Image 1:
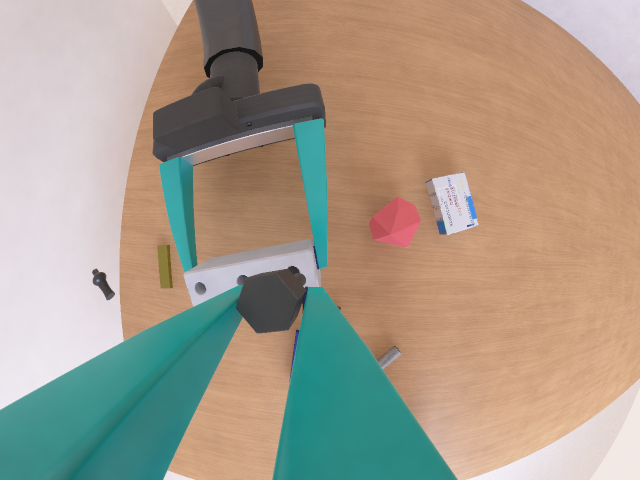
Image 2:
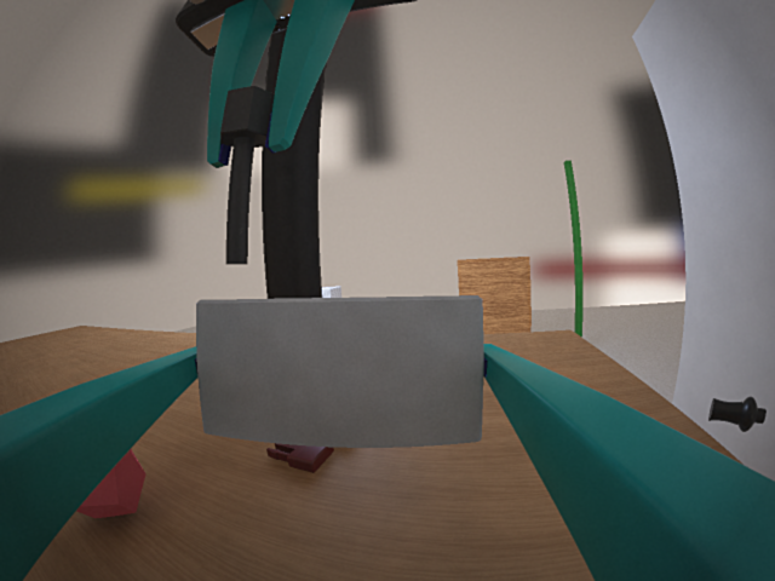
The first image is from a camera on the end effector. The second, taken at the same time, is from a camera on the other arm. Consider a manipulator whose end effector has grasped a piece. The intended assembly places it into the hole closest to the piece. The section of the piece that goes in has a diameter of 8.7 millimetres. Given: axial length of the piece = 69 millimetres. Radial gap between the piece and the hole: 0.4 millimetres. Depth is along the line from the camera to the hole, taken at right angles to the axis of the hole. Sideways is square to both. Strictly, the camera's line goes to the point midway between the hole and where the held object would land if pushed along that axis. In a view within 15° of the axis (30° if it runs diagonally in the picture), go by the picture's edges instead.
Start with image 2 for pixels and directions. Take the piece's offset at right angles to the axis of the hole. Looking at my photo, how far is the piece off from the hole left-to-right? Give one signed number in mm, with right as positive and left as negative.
-4.3 mm
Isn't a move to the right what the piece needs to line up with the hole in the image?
Yes
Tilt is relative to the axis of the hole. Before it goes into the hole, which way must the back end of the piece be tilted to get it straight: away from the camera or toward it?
The back end must be tilted 11.4° away from the camera.
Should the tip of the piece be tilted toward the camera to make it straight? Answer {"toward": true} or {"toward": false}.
{"toward": true}
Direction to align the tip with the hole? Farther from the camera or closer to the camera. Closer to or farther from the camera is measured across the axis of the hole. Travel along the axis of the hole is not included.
closer
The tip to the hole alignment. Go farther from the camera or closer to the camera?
closer
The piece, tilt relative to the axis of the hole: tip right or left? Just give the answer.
right
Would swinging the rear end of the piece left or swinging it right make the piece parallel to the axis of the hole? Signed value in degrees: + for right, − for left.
3.2
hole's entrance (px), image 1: (292, 273)
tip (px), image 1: (299, 280)
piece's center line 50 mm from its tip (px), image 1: (279, 294)
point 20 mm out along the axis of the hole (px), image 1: (288, 282)
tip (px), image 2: (236, 264)
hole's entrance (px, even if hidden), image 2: (246, 301)
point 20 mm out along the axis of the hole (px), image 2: (248, 248)
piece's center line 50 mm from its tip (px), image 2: (244, 138)
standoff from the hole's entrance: 14.4 mm
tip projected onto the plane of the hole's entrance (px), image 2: (235, 302)
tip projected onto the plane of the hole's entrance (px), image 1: (300, 273)
